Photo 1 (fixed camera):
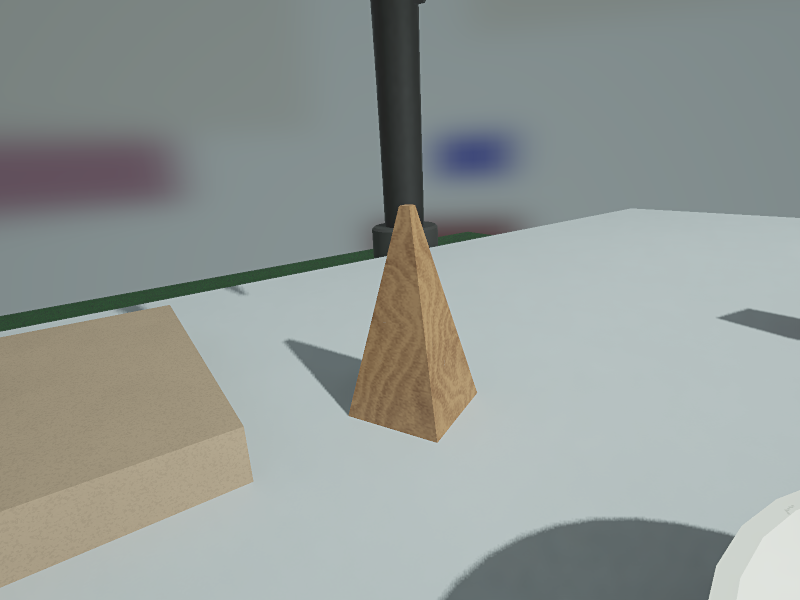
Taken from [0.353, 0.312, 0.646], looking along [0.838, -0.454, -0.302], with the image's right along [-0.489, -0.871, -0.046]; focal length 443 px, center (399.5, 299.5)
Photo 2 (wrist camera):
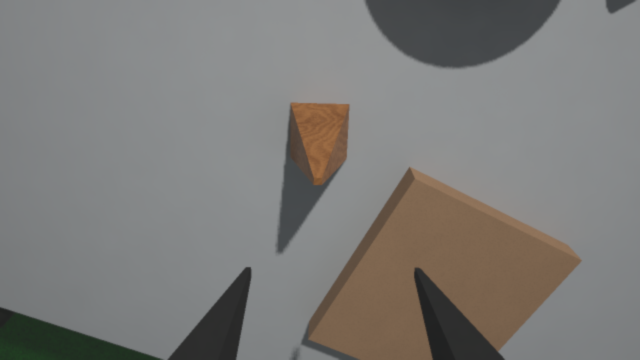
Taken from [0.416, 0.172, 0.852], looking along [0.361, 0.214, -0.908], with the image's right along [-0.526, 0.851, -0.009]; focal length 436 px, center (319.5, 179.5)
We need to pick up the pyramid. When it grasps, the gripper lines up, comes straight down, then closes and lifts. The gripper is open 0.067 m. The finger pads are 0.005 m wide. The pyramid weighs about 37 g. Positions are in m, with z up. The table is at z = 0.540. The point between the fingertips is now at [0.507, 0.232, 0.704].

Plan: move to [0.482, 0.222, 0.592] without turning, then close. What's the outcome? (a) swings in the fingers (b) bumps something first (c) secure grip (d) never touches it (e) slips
d

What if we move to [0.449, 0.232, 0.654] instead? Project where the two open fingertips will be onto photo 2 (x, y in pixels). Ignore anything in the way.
[325, 120] and [468, 120]

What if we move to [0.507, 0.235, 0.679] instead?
[263, 239] and [407, 240]
